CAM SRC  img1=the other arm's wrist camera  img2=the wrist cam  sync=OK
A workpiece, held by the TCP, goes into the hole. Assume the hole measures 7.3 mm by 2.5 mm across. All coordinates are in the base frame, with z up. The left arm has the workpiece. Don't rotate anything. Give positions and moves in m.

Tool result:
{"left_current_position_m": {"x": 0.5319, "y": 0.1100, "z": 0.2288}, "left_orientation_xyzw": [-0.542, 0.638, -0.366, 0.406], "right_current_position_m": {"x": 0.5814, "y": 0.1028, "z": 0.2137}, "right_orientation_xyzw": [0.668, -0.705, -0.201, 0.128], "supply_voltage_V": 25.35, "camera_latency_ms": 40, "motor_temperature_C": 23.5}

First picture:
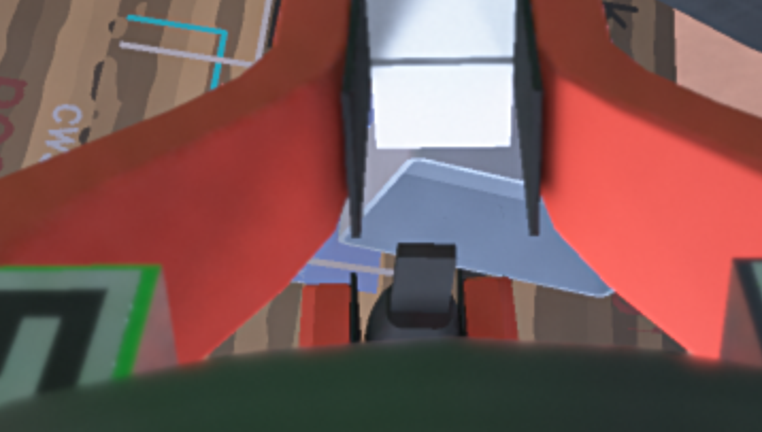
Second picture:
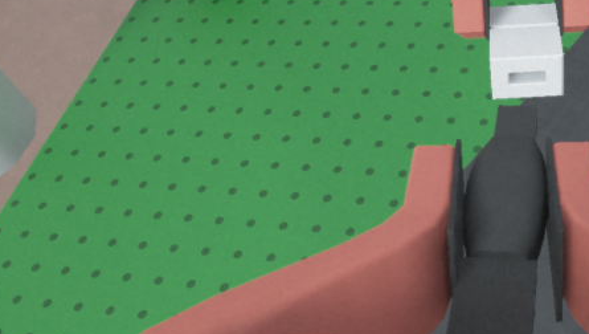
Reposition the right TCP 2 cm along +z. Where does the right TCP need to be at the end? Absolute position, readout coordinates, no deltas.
{"x": 0.5814, "y": 0.1028, "z": 0.2337}
